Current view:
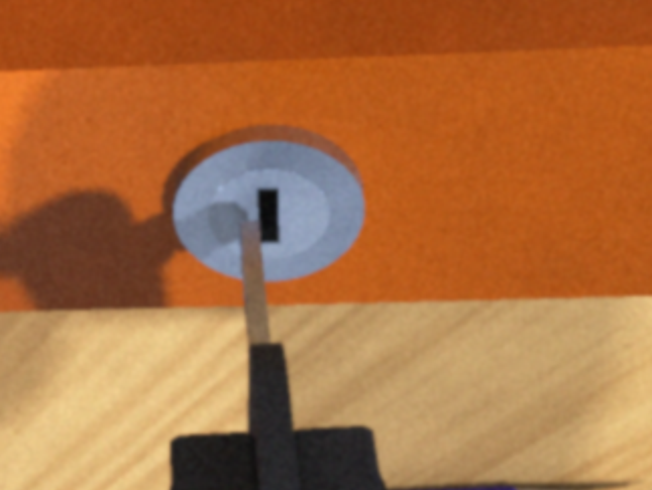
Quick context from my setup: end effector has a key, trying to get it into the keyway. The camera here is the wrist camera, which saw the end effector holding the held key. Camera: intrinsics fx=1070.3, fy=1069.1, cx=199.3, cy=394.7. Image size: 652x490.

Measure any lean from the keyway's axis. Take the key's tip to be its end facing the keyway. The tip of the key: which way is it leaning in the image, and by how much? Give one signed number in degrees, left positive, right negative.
4°
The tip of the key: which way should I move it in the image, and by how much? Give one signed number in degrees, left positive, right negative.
-4°
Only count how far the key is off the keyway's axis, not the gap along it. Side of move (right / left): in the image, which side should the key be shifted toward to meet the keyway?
Right
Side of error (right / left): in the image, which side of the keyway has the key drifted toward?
Left
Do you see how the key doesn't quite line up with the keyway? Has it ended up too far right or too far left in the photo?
It's ended up too far left.
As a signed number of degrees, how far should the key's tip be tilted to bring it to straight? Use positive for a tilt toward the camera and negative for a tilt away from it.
-2°
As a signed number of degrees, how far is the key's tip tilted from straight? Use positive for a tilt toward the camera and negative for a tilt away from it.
+2°
